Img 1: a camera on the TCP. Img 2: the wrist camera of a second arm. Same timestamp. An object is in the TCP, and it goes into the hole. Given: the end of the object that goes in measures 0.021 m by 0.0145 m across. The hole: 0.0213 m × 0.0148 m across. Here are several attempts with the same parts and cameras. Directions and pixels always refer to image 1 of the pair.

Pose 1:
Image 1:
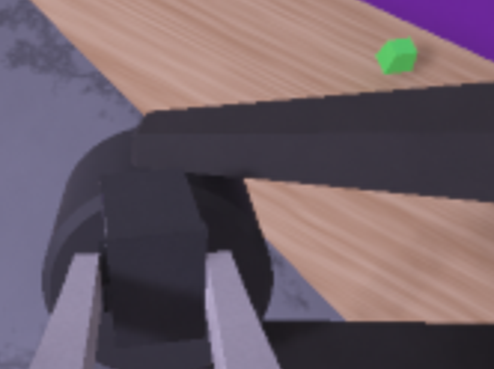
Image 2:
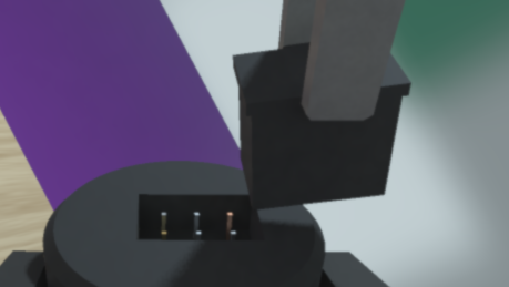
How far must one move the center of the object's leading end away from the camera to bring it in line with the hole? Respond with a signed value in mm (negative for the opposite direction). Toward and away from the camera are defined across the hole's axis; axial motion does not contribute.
18.3
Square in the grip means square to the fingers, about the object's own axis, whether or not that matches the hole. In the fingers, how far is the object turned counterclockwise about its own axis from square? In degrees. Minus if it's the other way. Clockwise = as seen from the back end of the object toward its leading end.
1
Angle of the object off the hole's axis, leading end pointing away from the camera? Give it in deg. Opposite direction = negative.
-7
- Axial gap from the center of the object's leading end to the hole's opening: 7.3 mm

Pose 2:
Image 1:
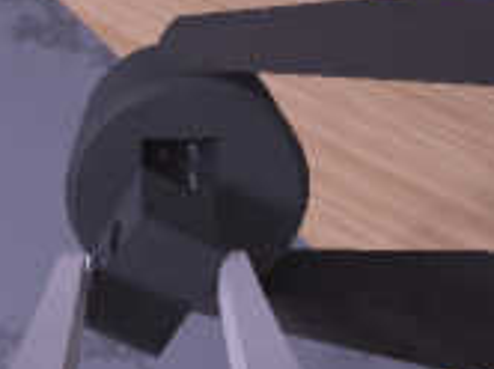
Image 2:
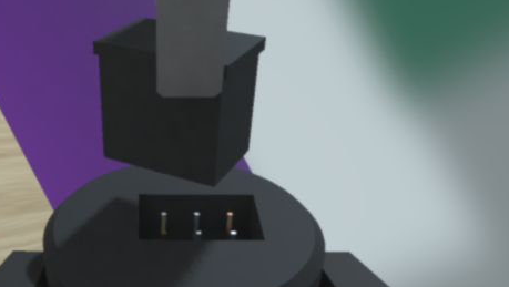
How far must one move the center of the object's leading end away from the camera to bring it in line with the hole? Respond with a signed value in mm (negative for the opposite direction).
-3.5
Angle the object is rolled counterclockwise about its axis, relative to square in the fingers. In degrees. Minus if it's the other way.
-29
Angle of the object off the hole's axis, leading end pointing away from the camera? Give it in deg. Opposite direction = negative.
0
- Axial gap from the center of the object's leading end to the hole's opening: 8.9 mm
